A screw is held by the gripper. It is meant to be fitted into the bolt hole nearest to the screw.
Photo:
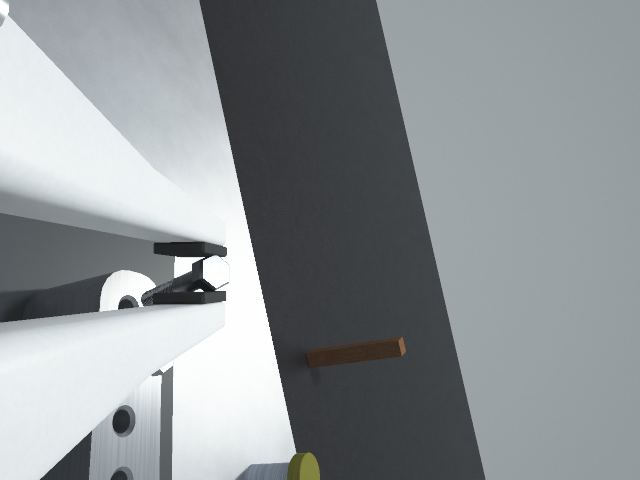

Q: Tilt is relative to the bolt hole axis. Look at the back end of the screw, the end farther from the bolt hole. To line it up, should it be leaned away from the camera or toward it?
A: Away
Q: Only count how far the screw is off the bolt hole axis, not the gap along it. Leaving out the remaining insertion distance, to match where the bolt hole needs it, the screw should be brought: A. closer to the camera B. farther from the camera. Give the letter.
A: B
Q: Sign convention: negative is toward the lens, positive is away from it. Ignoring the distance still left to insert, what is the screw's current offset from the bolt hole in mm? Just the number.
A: -0.7
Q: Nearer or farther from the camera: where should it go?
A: farther
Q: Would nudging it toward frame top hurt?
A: Yes
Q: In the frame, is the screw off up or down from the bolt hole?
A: up
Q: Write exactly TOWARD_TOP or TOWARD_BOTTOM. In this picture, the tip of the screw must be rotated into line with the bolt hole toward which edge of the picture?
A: TOWARD_TOP
